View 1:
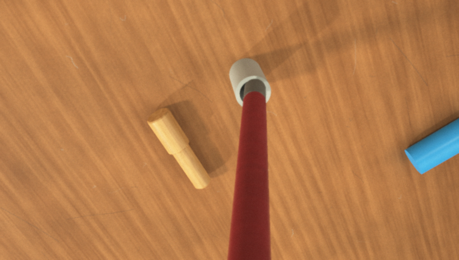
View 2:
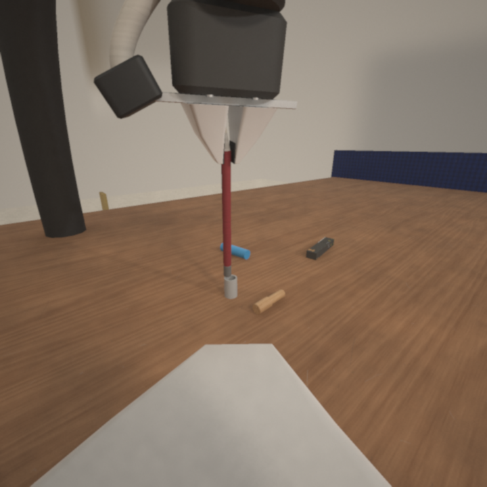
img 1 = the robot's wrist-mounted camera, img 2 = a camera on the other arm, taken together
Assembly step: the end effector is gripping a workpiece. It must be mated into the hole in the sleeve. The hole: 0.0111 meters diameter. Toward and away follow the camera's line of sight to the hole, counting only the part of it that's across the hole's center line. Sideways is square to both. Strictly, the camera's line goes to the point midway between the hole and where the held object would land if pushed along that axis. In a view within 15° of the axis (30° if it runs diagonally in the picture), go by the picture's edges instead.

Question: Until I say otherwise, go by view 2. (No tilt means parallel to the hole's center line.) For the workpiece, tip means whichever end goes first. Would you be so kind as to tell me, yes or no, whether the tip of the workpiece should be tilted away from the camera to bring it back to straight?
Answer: No

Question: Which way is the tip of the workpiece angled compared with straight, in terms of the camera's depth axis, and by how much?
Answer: Away from the camera, 10°

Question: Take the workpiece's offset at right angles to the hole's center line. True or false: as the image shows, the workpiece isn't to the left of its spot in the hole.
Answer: False

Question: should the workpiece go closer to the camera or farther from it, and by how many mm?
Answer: farther from the camera, 1 mm

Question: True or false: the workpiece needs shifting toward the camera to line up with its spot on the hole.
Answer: False
